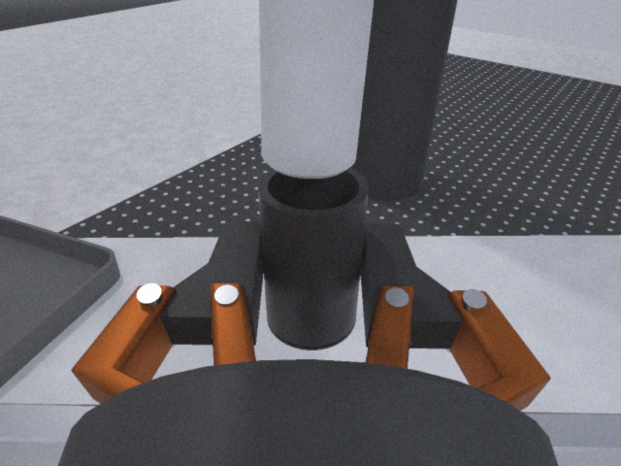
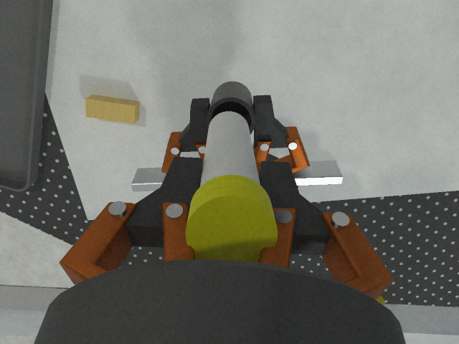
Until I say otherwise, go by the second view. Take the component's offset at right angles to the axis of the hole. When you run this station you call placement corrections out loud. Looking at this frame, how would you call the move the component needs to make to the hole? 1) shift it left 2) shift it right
2
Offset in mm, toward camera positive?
-2.1 mm
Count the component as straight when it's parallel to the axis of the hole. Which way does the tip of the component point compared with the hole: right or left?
Left
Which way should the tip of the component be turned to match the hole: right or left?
Right
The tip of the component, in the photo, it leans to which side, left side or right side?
left
